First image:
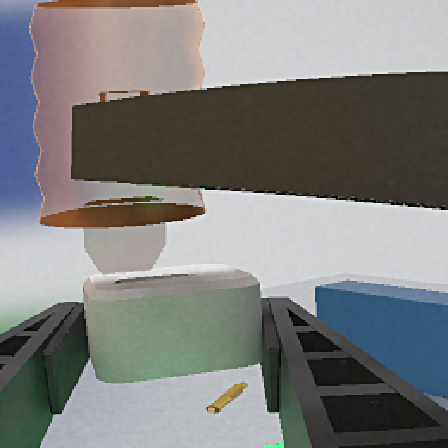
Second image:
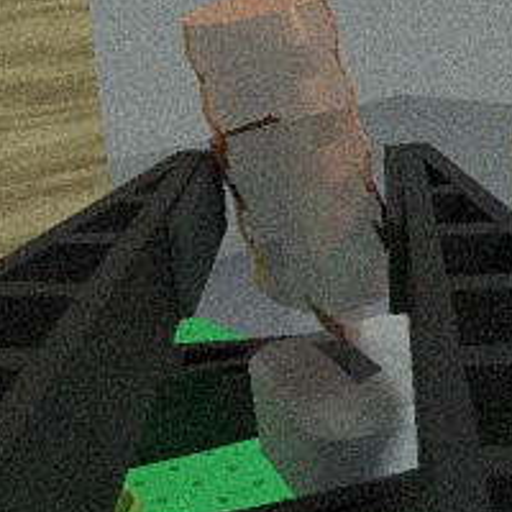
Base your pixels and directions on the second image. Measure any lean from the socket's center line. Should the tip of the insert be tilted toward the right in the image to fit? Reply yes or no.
no
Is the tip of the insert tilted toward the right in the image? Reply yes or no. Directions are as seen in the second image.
yes
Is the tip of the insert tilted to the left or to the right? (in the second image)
The tip is tilted to the right.
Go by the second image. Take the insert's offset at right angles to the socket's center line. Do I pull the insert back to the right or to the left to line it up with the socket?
right
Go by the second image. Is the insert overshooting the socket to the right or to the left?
left
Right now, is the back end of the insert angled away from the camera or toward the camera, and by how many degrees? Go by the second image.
Toward the camera, 5 degrees
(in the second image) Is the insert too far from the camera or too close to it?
Too far from the camera, by 6 mm.
